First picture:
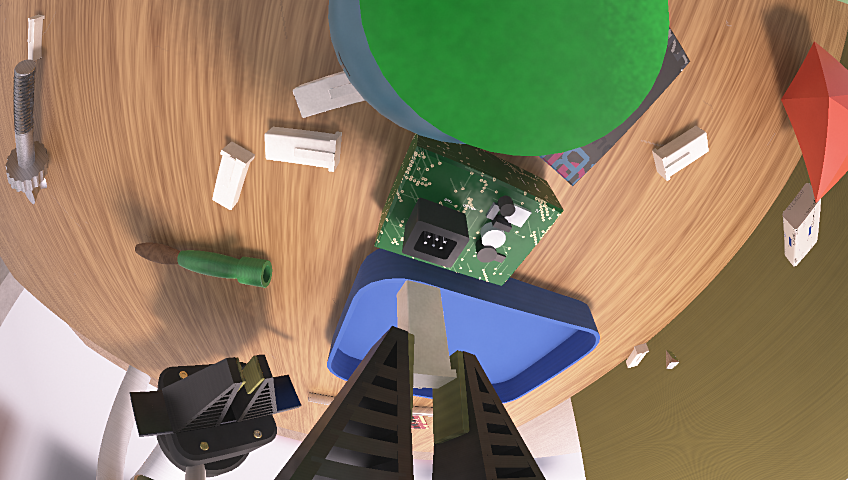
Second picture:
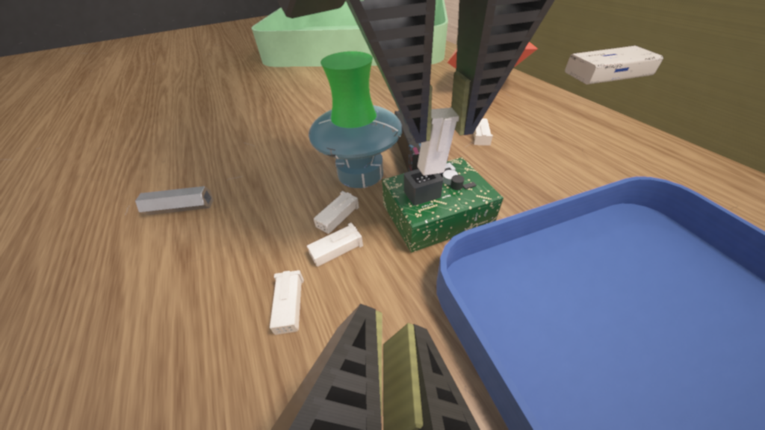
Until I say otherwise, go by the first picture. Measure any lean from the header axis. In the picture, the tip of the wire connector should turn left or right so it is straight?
right
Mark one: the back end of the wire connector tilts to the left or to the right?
right
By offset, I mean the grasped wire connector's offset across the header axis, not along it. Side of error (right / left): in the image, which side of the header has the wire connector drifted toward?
Left
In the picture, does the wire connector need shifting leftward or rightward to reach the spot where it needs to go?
It needs shifting rightward.
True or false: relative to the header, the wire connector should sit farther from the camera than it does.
False
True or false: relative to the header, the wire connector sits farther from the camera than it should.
True
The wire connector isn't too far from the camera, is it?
Yes, it is.
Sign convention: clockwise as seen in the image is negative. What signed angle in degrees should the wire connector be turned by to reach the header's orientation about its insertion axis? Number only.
3
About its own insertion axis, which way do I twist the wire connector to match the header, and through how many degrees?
Counterclockwise, through 3 degrees.
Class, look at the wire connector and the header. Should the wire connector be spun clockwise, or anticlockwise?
anticlockwise
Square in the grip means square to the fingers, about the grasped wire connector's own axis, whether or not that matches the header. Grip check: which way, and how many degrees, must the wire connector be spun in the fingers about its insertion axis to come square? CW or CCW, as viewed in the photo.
CW 6°
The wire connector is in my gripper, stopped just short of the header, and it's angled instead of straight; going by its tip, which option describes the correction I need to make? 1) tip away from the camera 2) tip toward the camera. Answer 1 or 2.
1
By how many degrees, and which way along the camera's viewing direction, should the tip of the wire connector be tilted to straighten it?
3° away from the camera
